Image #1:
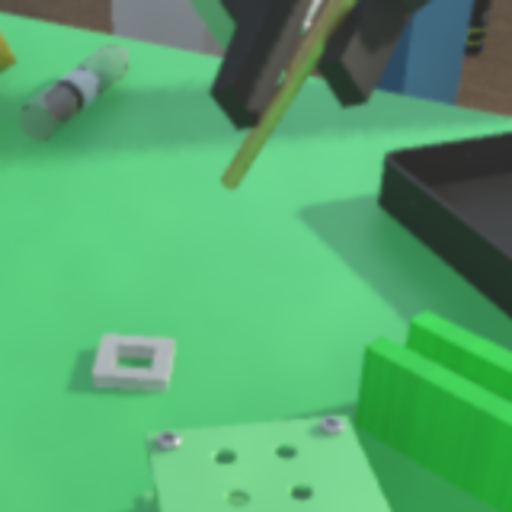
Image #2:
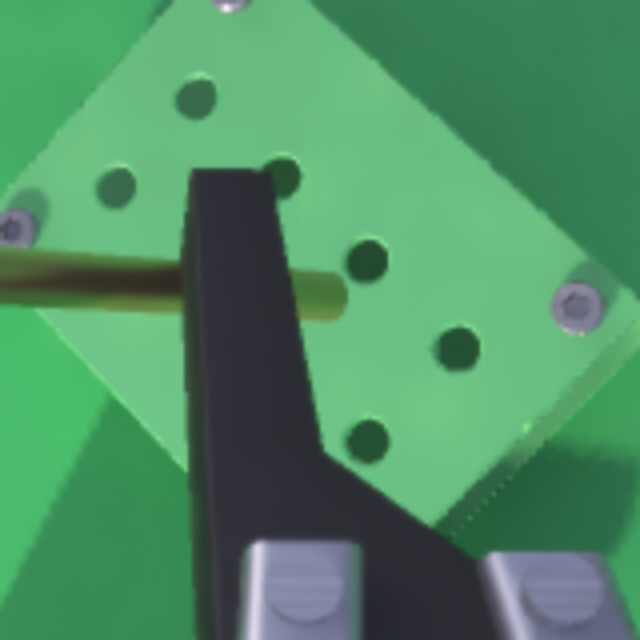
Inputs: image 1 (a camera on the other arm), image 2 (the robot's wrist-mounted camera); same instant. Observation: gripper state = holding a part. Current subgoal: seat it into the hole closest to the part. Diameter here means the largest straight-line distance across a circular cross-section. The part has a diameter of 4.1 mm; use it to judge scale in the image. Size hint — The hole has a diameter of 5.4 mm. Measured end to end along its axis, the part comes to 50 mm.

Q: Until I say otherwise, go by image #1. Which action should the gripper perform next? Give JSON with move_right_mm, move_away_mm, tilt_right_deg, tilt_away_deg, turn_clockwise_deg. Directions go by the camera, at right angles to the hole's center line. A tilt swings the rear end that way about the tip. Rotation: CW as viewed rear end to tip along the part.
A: {"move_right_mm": 2.0, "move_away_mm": -3.4, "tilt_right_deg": -24, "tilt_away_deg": 14, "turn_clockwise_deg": 0}
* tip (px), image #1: x=228, y=183
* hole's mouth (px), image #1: x=224, y=456
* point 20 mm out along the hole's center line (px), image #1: x=227, y=390
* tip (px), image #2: x=331, y=297
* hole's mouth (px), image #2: x=457, y=347
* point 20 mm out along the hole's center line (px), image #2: x=421, y=332
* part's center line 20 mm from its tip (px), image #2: x=144, y=285
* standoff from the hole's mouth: 71.2 mm
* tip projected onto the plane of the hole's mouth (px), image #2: x=487, y=362
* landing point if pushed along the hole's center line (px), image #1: x=216, y=447
